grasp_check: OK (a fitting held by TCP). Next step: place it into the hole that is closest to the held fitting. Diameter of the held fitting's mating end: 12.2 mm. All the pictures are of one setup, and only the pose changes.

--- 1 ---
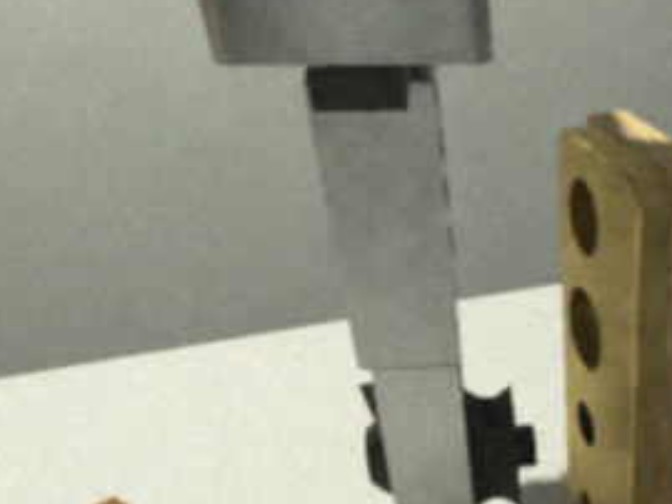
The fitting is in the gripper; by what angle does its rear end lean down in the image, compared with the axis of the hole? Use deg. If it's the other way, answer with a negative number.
-9
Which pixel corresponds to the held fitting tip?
(535, 445)
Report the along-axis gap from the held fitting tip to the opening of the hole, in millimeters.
16.2 mm

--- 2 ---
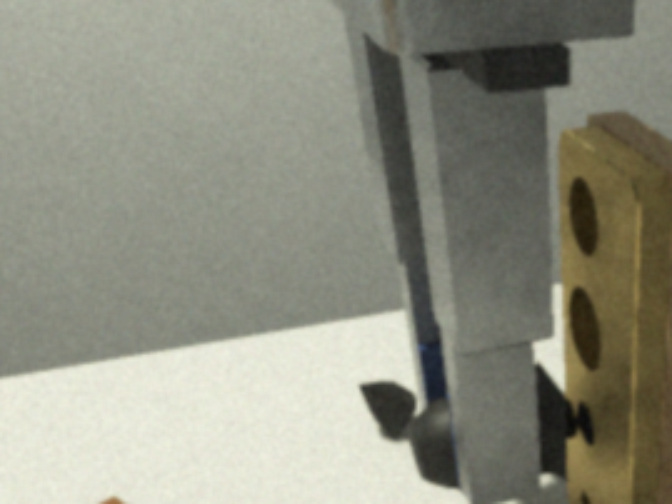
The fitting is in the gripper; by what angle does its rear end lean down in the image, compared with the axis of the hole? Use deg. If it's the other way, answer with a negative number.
0
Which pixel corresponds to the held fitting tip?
(570, 417)
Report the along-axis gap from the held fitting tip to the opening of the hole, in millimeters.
2.4 mm

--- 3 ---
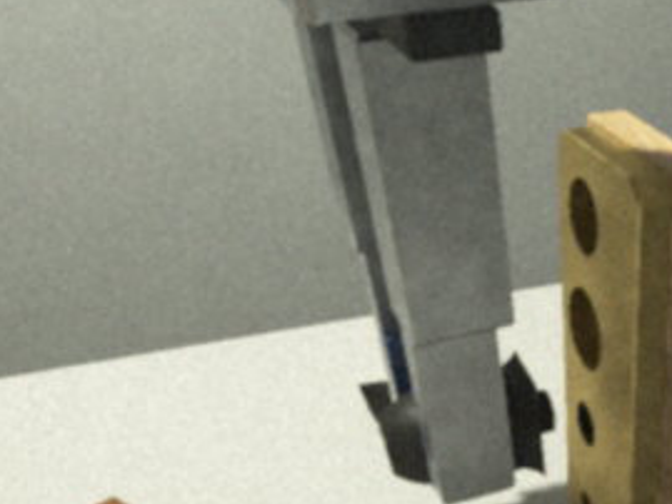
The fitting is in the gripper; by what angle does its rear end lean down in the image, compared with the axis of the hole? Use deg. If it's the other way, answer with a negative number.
0
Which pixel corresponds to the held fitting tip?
(549, 409)
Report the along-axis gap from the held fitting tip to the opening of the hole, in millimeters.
10.8 mm

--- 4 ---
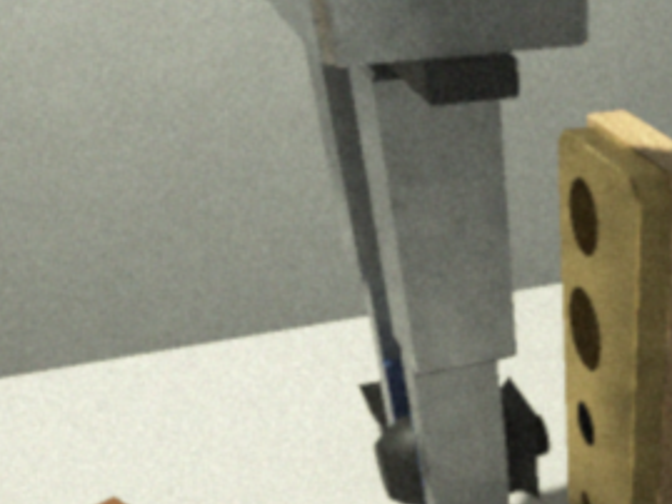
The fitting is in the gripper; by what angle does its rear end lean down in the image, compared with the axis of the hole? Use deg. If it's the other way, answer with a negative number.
0
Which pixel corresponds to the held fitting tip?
(542, 434)
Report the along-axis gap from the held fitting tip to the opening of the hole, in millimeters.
13.3 mm

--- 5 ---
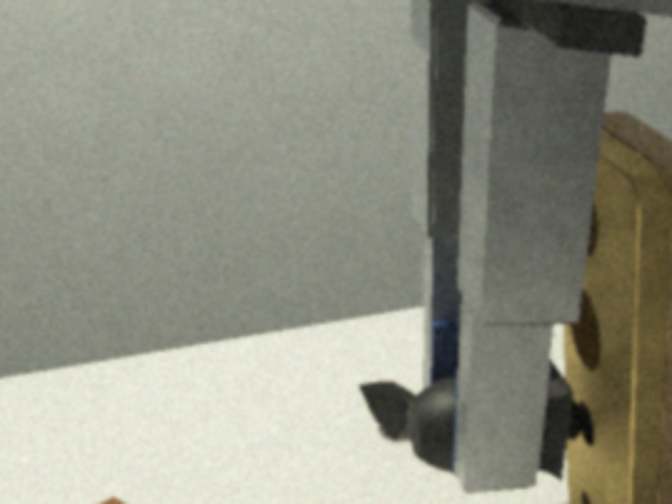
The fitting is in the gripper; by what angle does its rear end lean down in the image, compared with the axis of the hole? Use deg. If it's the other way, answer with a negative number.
-9
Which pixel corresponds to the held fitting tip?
(574, 419)
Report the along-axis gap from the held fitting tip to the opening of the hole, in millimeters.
2.8 mm

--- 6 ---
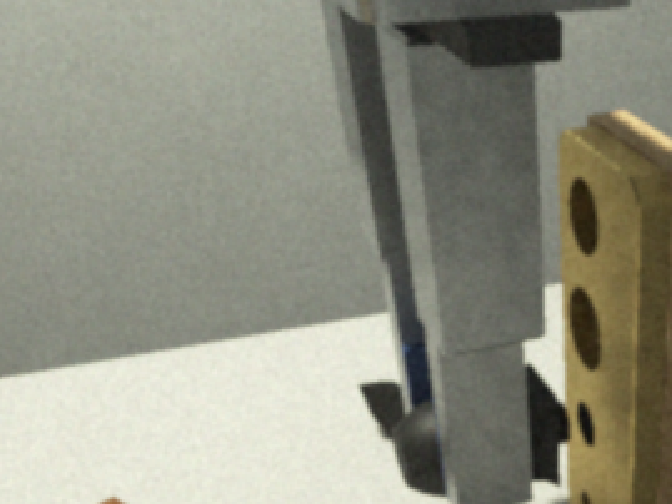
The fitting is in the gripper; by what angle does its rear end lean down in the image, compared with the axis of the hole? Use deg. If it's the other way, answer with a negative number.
0
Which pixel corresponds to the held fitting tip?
(563, 421)
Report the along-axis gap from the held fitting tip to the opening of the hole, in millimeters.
8.5 mm

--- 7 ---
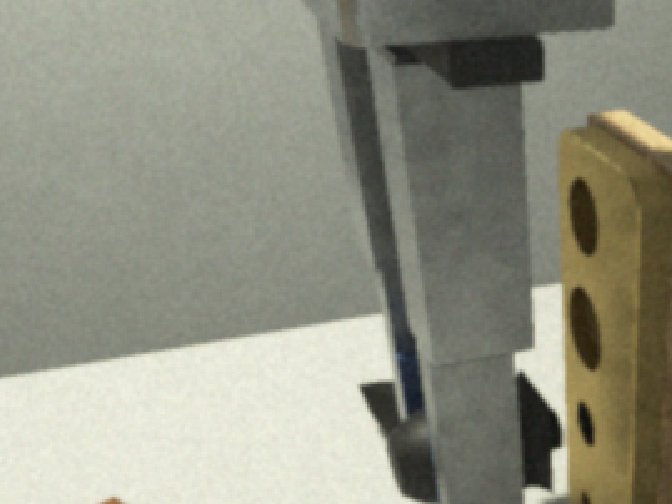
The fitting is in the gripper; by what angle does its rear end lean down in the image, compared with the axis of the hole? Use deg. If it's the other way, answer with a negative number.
1
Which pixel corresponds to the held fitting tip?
(555, 427)
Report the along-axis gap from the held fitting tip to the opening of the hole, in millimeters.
10.3 mm

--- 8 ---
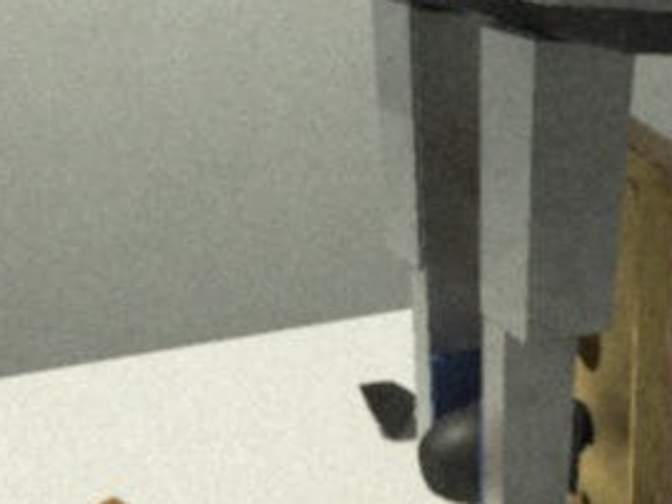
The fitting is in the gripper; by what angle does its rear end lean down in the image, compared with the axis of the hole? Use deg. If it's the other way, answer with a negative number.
0
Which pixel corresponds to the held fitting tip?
(577, 433)
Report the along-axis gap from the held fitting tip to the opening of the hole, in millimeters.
3.2 mm
